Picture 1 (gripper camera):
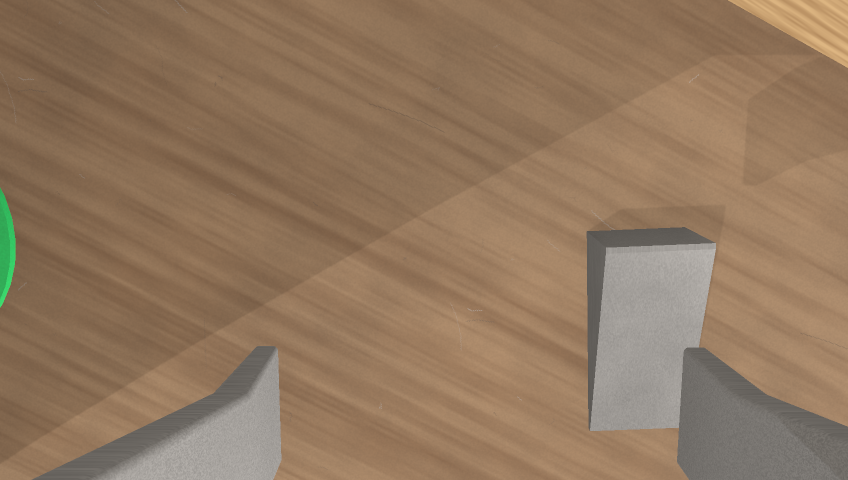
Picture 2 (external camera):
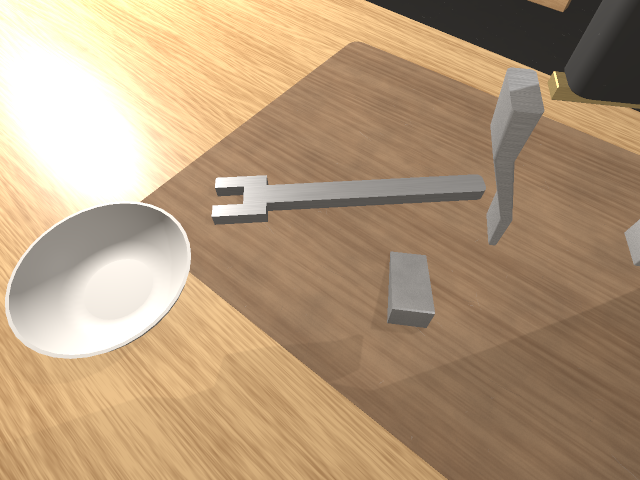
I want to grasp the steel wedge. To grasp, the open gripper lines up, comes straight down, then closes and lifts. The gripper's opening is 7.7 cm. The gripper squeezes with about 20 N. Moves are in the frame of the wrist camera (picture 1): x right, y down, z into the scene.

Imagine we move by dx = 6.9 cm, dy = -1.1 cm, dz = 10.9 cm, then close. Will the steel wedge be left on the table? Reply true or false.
true

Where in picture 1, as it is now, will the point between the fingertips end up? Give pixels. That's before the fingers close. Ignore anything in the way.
(666, 304)

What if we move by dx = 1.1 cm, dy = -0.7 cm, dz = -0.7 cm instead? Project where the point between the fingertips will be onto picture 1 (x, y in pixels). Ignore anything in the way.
(543, 376)

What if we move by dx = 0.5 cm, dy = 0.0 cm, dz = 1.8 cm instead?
(498, 389)

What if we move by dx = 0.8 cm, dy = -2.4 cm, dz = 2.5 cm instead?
(507, 276)

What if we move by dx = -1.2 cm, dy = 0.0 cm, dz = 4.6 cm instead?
(417, 368)
